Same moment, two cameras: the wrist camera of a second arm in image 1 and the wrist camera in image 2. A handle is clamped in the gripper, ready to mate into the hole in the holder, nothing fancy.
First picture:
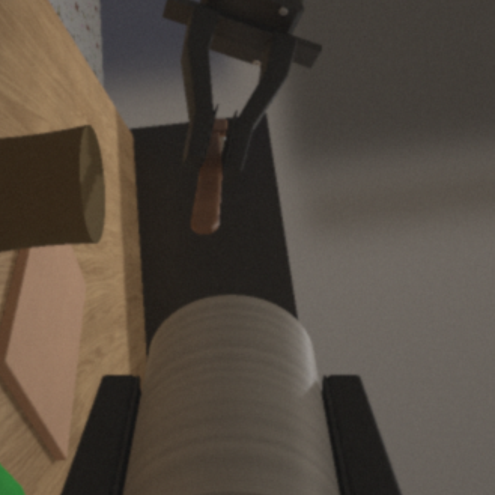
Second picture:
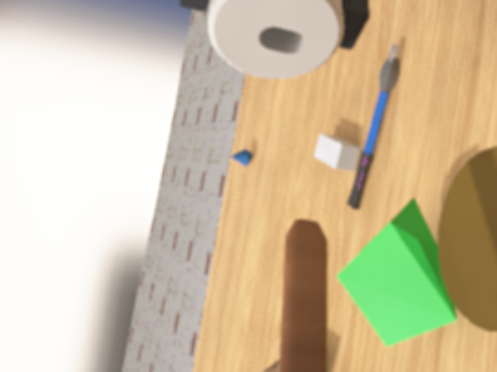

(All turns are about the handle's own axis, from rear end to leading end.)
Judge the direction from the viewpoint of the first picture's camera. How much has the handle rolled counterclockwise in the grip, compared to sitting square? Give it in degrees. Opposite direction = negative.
20
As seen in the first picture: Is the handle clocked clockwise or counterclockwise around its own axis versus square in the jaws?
counterclockwise
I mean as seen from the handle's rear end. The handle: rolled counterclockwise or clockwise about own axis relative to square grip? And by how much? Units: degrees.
clockwise, 20 deg
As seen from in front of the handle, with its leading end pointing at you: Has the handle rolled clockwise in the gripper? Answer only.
no
